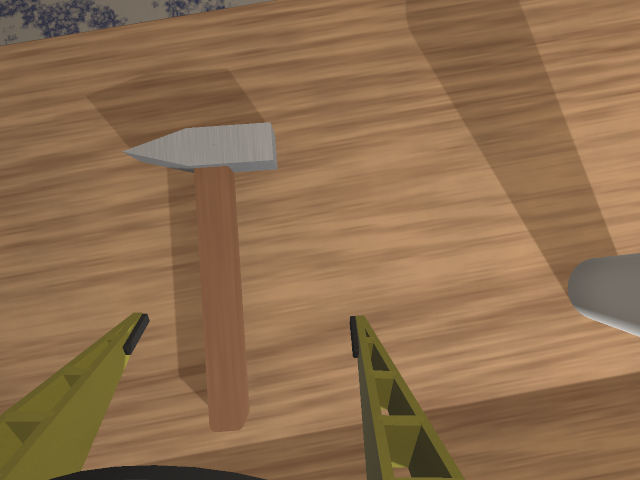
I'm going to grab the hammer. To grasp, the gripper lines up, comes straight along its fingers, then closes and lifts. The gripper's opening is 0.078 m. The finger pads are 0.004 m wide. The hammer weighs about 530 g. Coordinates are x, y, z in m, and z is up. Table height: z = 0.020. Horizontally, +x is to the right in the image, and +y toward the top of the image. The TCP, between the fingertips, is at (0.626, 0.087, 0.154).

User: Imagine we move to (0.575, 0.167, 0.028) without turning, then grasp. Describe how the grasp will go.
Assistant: It's held firmly, and lifts cleanly.
